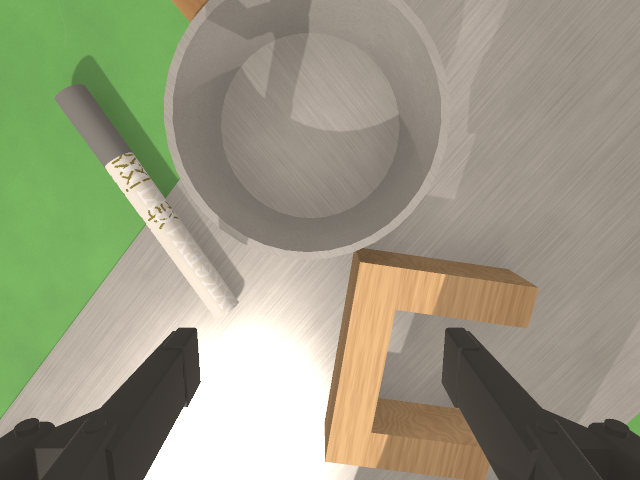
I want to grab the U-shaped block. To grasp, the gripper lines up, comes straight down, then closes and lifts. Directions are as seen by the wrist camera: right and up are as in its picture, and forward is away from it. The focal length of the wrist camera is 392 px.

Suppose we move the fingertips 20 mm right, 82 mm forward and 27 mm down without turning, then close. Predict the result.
It's held firmly, and lifts cleanly.

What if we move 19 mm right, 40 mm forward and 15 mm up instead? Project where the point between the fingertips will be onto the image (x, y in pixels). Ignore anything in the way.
[360, 297]

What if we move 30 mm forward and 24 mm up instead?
[320, 281]
